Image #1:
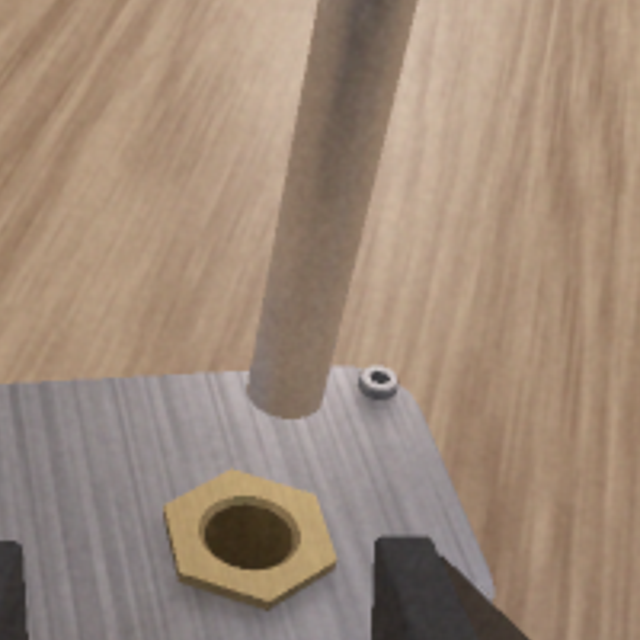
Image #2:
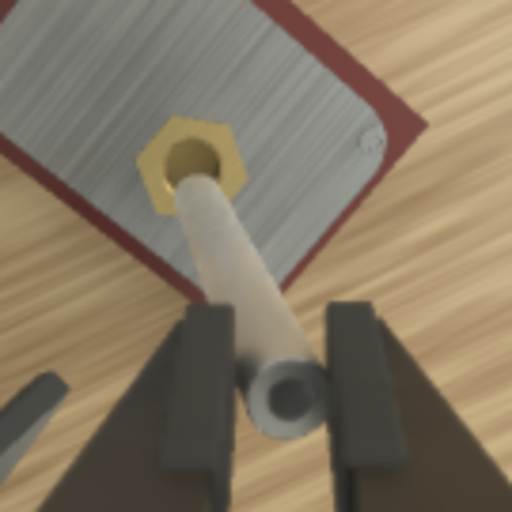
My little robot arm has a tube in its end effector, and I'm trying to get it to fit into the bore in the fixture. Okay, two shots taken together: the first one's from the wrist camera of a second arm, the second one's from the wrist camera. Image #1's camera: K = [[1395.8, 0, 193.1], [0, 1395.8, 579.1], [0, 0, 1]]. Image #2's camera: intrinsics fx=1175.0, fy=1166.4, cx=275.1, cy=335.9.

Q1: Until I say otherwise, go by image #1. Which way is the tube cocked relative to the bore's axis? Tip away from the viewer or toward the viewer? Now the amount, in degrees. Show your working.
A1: Tip at [284, 393]
30 mm back along its center line: [329, 181]
If it were straight, that would be at [321, 183]
The difference has a component of 3.3 px away from the viewer
At about 5.03 px/mm, that's 3.3 / 5.03 = 0.7 mm
Its rear end leans asin(0.7 / 30) = 1° that way, so its tip points toward the viewer
Final answer: toward, 1°
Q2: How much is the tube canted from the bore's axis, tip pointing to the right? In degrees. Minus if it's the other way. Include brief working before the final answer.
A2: Tip at [284, 393]
30 mm back along its center line: [329, 181]
If it were straight, that would be at [321, 183]
The difference has a component of 7.6 px to the right
At about 9.21 px/mm, that's 7.6 / 9.21 = 0.8 mm
Its rear end leans asin(0.8 / 30) = 2° that way, so its tip points to the left
Final answer: -2
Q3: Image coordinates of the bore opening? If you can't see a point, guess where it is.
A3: [249, 532]
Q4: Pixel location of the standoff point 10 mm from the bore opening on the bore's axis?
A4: [258, 480]
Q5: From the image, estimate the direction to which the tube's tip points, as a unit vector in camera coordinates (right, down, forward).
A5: [-0.12, 0.67, 0.73]
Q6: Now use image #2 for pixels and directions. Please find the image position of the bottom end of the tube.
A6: [198, 197]
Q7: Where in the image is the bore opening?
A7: [192, 169]
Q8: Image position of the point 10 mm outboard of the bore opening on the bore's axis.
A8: [194, 176]
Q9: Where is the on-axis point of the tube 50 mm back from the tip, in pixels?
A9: [223, 253]
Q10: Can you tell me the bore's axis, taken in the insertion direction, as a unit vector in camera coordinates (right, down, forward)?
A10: [-0.11, -0.28, 0.95]
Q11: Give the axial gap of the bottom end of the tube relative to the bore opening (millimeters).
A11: 26.5 mm
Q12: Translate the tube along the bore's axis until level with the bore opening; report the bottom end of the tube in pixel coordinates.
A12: [192, 177]
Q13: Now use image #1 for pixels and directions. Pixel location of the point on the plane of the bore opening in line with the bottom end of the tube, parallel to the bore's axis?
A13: [259, 539]
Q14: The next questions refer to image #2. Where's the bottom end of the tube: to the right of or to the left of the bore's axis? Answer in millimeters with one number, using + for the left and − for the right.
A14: 0.1
